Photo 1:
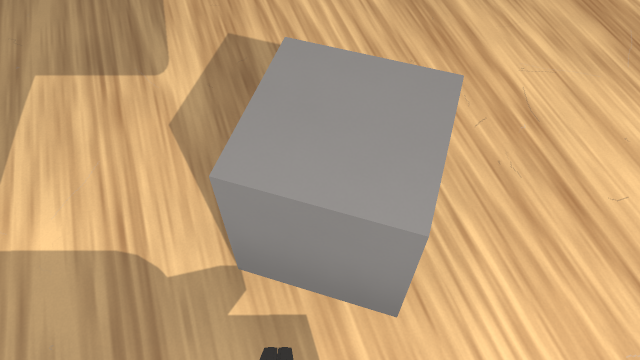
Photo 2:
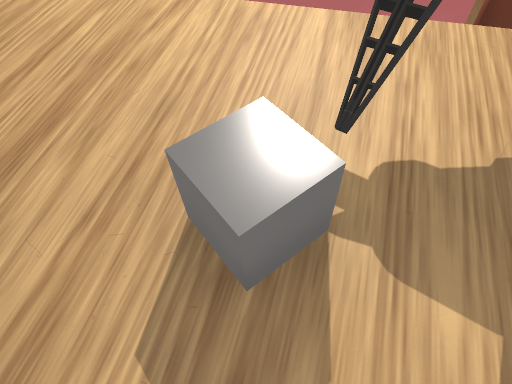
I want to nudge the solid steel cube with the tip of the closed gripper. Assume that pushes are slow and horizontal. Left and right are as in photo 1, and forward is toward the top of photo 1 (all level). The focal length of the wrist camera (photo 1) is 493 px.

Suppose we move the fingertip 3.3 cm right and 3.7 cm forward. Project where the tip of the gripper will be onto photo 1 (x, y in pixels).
(396, 229)

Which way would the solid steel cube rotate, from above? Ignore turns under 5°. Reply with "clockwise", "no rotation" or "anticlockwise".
anticlockwise
